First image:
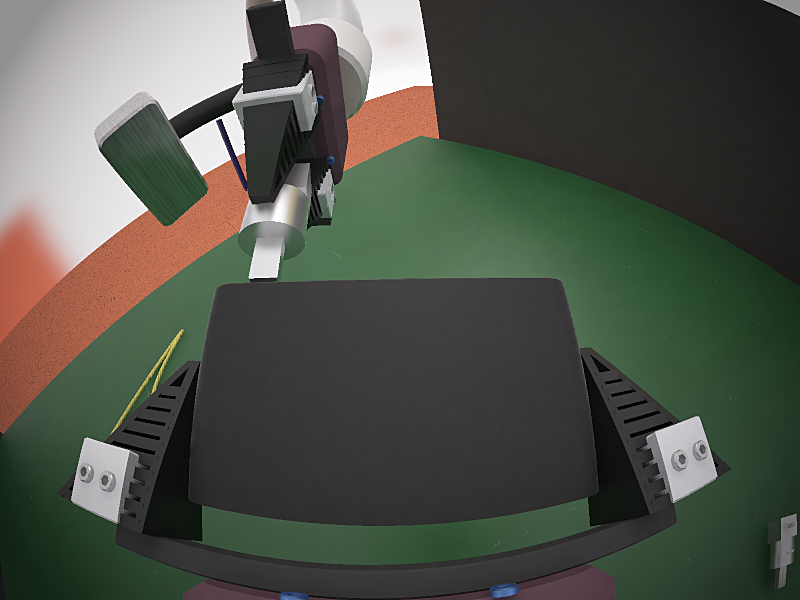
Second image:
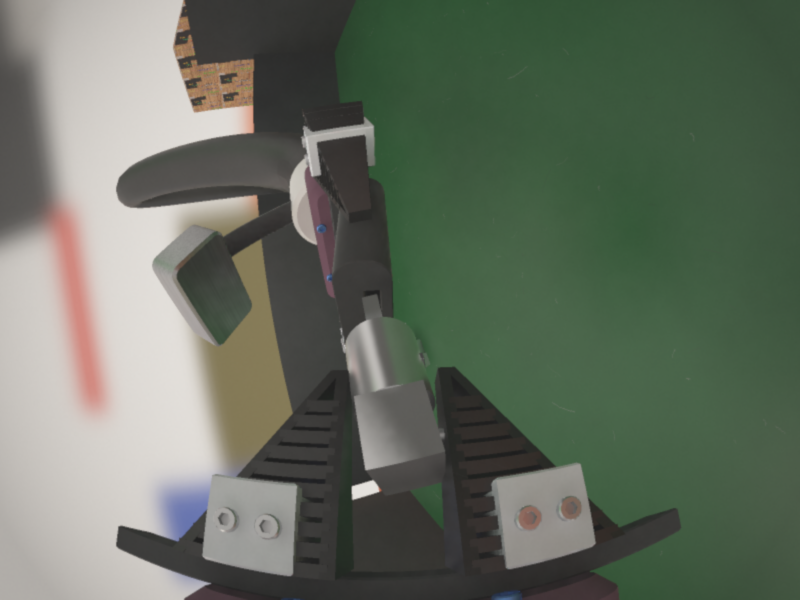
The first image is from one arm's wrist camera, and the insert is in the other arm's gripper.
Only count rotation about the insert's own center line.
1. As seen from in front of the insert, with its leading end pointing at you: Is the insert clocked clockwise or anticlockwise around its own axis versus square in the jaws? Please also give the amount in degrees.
clockwise, 7.4 degrees
